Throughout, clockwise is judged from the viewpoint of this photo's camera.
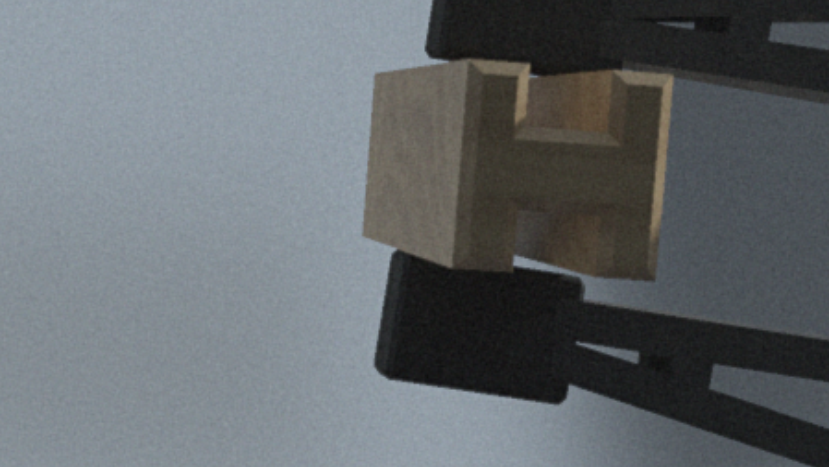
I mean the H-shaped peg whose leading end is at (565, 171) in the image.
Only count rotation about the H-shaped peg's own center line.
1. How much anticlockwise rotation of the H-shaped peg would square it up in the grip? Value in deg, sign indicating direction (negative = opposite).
-5
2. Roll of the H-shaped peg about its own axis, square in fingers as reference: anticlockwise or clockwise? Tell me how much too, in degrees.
anticlockwise, 5 deg
